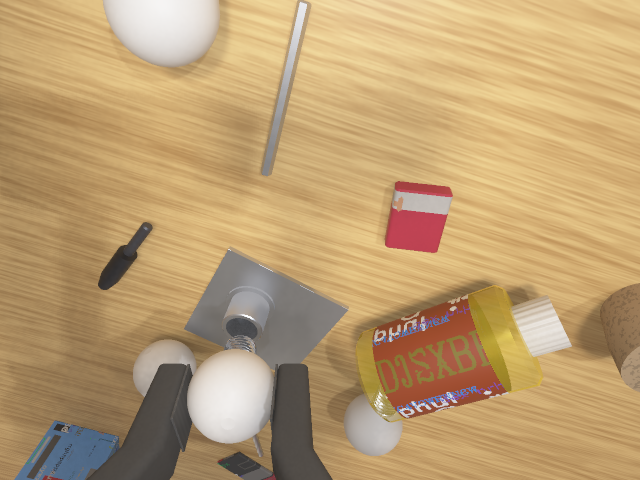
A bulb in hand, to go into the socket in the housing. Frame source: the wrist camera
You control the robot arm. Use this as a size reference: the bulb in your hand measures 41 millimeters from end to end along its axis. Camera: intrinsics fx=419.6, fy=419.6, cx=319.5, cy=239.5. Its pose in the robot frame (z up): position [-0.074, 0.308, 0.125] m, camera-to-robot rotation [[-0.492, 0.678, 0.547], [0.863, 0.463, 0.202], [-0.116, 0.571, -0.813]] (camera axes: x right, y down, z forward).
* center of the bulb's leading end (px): x=240, y=349
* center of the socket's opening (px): x=241, y=329
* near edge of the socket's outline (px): x=245, y=319
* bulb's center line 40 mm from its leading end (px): x=228, y=421
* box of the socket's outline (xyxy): [225, 318, 257, 340]
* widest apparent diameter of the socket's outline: 33 px
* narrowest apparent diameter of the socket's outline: 21 px
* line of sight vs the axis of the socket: 50°
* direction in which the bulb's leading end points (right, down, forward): [-0.10, -0.25, 0.96]
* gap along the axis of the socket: 0.0096 m
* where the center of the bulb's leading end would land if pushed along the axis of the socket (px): x=247, y=329
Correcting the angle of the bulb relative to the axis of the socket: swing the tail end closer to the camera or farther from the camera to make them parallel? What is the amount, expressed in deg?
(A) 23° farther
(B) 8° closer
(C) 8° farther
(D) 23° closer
A
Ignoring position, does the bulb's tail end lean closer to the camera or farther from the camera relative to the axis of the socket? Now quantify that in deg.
closer, 23°
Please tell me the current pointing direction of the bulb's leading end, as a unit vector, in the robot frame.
[0.40, -0.01, -0.91]
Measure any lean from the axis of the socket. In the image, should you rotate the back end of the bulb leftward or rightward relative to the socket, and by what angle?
Leftward, 5°
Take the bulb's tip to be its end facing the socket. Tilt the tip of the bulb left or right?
Right
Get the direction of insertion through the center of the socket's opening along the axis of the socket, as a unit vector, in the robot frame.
[0.00, 0.00, -1.00]
